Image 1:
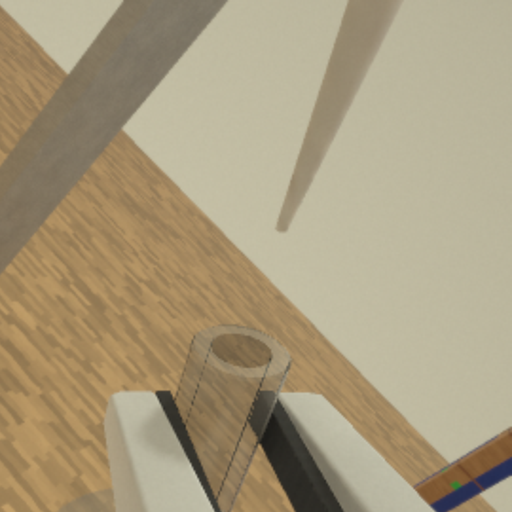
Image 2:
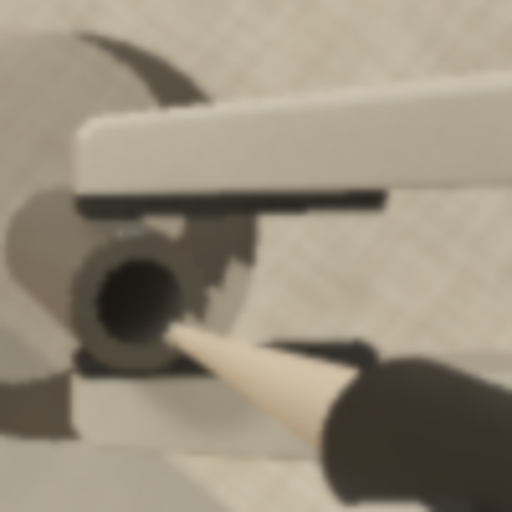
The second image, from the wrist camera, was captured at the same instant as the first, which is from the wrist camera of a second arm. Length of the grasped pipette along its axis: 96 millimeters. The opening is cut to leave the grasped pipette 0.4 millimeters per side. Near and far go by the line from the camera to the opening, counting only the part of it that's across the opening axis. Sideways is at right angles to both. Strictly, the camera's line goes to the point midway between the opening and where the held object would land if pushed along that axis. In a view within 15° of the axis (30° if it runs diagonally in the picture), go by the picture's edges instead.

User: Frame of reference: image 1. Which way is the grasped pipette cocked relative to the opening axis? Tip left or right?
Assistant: Left

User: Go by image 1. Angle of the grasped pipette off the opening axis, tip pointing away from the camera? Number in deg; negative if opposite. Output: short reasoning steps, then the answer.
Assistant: Tip at (281, 229)
20 mm back along its center line: (354, 51)
If it were straight, that would be at (346, 43)
The difference has a component of 5.7 px towards the camera
At about 2.91 px/mm, that's 5.7 / 2.91 = 2.0 mm
Its tail end leans asin(2.0 / 20) = 6° that way, so its tip points away from the camera
So: 6
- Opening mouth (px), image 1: (241, 350)
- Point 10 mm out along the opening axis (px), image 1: (265, 282)
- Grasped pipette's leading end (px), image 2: (178, 334)
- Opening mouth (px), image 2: (139, 302)
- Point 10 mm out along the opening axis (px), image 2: (161, 318)
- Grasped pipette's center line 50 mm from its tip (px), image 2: (442, 460)
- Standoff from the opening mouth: 17.1 mm
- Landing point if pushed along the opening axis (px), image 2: (138, 305)
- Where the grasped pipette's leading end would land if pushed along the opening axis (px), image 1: (239, 350)
